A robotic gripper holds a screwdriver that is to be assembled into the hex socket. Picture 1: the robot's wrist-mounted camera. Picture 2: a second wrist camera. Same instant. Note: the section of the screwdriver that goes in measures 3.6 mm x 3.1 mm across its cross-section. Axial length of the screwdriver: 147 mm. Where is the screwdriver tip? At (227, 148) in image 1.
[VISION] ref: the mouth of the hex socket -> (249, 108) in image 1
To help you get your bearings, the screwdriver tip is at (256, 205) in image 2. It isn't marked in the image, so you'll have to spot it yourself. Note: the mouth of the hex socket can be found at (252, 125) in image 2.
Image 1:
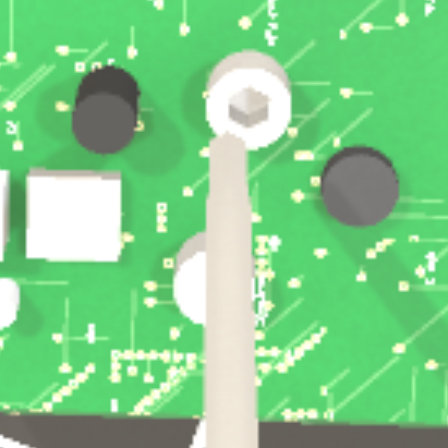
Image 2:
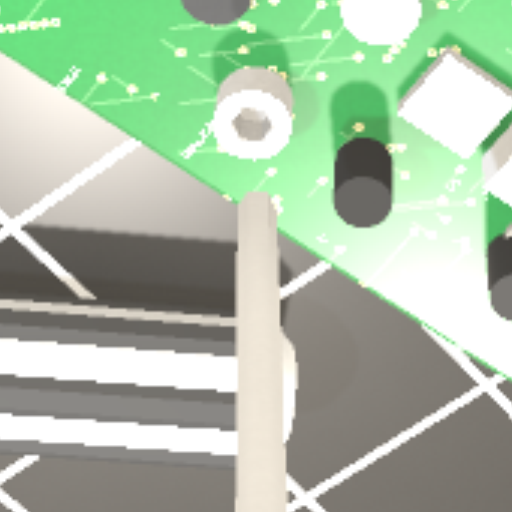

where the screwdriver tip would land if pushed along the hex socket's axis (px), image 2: (264, 140)
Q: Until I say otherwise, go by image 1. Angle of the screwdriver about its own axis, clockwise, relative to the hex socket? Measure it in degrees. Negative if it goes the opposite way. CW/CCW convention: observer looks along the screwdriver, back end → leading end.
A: -2
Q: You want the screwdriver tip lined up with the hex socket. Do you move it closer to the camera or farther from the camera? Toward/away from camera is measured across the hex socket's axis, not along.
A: farther
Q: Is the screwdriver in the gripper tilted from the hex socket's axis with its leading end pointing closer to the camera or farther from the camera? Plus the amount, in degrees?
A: 7 degrees closer
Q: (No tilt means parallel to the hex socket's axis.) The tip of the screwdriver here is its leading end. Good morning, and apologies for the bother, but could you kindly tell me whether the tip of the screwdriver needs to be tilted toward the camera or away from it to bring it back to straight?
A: Away
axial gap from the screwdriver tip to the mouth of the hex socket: 1.3 cm
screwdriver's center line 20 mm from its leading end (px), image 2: (258, 304)
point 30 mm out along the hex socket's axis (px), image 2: (232, 291)
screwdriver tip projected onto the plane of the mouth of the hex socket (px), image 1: (228, 101)
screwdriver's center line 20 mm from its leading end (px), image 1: (229, 265)
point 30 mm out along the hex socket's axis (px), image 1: (251, 231)
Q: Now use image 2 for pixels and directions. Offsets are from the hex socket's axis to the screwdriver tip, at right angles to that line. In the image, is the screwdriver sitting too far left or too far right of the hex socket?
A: Right
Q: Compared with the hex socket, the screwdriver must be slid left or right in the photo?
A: Left
